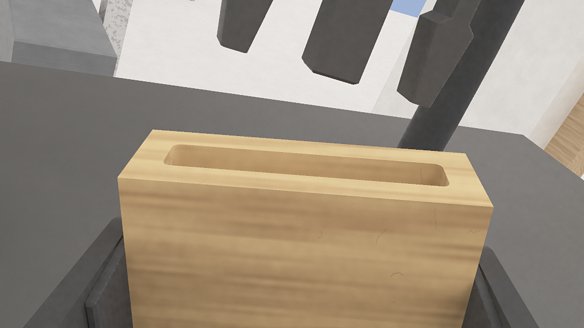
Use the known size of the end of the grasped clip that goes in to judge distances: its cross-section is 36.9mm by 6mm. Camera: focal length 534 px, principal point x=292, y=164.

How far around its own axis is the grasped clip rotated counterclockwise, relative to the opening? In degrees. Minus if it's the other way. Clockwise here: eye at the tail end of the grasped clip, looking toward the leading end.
+17
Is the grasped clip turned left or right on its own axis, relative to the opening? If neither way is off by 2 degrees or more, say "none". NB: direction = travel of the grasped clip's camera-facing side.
right
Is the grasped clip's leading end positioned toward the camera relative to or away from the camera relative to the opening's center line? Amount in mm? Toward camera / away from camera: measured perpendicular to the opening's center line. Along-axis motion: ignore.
12 mm away
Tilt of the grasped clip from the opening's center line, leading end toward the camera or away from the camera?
toward
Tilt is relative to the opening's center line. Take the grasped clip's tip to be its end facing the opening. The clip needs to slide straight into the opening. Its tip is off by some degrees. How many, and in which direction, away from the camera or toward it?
6 degrees, toward the camera.
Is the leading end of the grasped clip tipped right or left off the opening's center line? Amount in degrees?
16 degrees left
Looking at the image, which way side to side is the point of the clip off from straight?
Left
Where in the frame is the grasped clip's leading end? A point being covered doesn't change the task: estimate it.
x=328, y=73
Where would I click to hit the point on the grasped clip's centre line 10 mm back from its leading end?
x=354, y=6
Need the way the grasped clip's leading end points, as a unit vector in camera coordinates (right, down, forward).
[-0.34, 0.87, 0.36]
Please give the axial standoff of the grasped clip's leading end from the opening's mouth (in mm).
9
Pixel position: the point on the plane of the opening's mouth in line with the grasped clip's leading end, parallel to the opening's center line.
x=323, y=131
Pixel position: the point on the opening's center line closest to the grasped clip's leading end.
x=311, y=100
